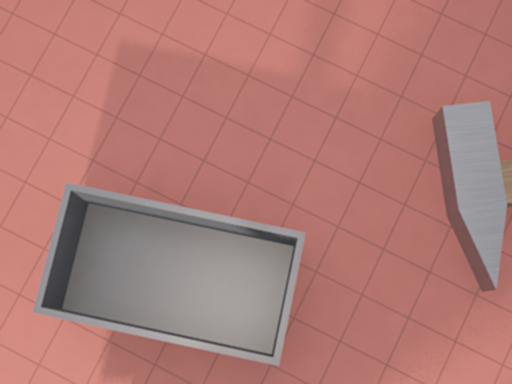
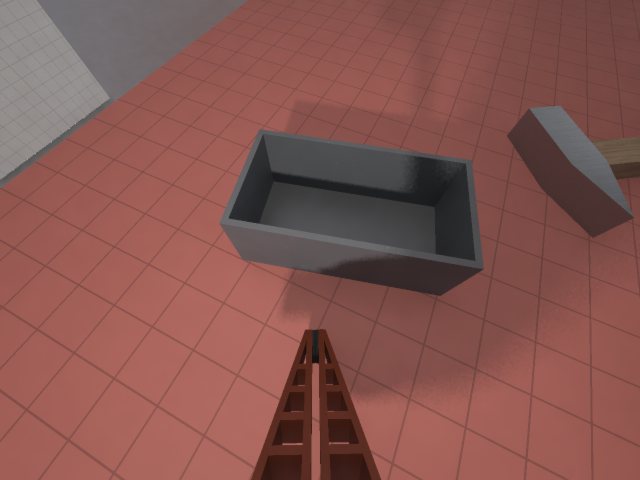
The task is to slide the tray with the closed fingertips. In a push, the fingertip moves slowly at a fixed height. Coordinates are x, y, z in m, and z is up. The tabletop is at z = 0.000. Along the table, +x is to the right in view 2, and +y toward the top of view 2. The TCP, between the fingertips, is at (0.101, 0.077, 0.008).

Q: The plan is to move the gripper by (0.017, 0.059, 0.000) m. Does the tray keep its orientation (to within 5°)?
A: Yes
